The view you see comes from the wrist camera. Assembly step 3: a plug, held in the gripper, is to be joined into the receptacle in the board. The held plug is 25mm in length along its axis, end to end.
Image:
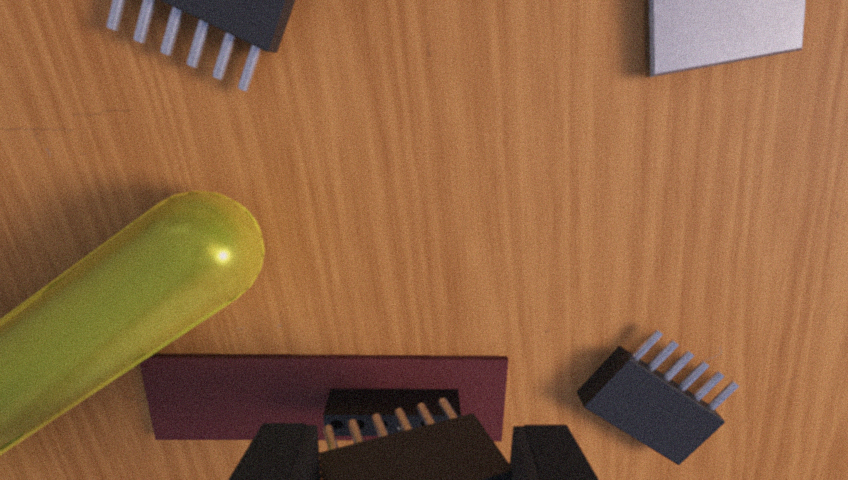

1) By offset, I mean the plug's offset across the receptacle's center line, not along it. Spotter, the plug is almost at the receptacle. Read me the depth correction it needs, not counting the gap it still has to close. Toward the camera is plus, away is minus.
-6.9 mm
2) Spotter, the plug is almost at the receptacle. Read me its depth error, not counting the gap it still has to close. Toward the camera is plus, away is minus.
+6.9 mm
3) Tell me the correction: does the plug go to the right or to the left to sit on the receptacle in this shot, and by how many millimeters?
To the right, 1.3 millimeters
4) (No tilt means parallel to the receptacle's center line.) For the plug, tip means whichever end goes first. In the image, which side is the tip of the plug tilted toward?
Left
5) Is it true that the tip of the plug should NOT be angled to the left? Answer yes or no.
yes
